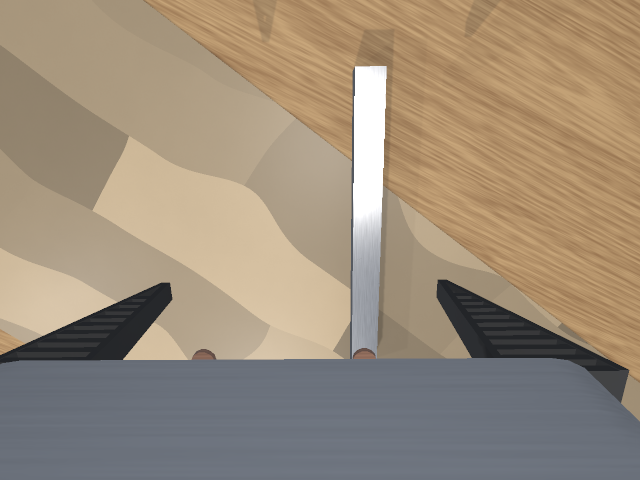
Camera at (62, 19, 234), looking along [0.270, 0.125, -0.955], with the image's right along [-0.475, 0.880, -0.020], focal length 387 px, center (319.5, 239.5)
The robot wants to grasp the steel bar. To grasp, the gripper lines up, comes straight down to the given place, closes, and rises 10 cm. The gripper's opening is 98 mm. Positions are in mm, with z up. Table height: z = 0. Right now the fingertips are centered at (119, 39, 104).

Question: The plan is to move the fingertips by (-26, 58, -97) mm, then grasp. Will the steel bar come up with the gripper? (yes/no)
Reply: yes

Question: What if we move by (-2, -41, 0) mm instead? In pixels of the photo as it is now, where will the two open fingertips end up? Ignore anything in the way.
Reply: (66, 234) and (341, 230)

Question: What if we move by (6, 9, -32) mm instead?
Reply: (211, 280) and (427, 278)

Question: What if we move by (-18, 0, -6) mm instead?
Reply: (195, 245) and (459, 242)

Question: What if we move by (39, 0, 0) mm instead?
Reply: (135, 369) and (381, 367)
